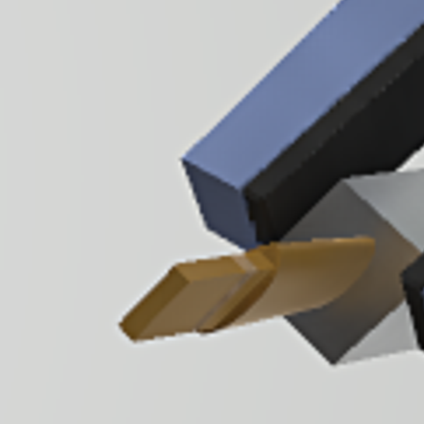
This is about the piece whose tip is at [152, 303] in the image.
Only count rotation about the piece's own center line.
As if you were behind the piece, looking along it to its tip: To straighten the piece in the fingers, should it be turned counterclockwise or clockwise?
Clockwise
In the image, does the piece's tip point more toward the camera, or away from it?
Toward
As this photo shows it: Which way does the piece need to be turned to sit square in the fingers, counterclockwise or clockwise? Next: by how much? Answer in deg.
Counterclockwise, 17°
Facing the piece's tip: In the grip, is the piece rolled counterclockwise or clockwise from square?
Clockwise
